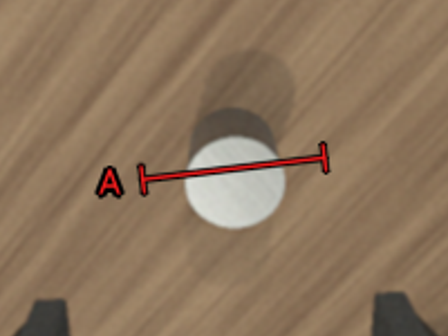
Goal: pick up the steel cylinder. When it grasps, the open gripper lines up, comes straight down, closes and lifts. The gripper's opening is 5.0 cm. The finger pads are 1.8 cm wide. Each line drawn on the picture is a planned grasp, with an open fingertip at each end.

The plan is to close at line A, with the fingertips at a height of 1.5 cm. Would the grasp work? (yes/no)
yes
